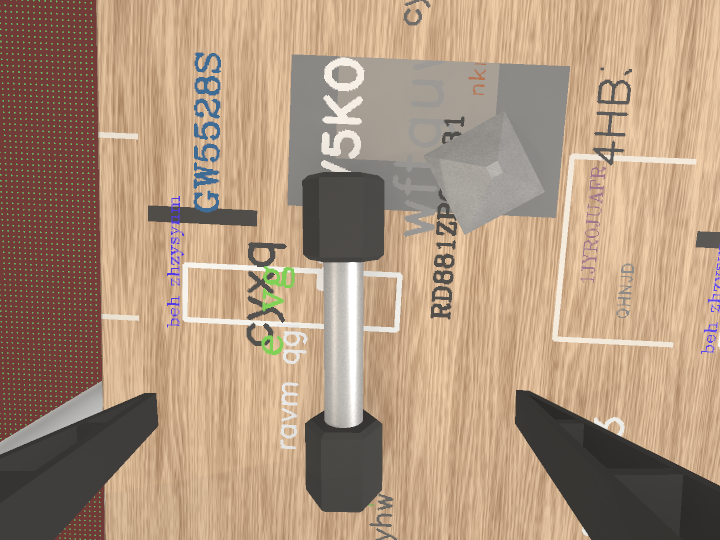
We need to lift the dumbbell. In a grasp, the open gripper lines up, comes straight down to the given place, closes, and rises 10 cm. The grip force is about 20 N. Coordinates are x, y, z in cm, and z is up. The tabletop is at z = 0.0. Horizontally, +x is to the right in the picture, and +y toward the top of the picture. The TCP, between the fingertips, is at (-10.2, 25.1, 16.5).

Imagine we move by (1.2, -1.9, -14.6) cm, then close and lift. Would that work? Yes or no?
Yes

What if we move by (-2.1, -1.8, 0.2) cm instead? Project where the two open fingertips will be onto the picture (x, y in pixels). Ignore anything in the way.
(85, 471) and (441, 470)

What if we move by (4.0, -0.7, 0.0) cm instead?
(294, 432) and (654, 430)
